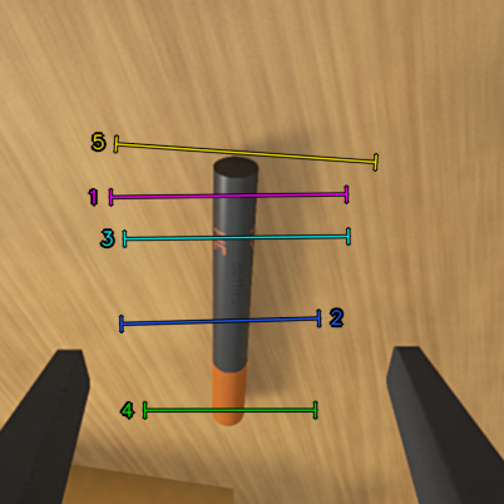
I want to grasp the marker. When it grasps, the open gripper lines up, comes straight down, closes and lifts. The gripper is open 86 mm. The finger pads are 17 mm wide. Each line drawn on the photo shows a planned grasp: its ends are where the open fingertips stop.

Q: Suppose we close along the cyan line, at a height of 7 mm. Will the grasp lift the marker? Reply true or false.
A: true
